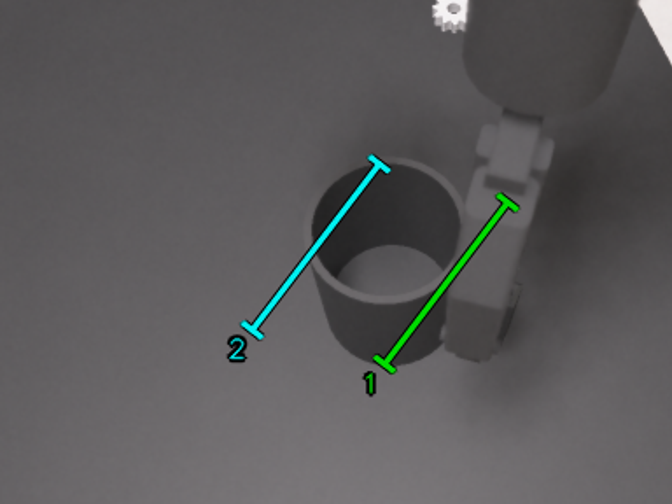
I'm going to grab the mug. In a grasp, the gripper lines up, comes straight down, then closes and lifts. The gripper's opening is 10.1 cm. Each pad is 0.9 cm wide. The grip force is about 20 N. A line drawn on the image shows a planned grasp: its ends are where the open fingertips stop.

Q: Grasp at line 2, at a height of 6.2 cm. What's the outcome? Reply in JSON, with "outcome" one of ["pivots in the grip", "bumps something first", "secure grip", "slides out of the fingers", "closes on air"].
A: {"outcome": "slides out of the fingers"}
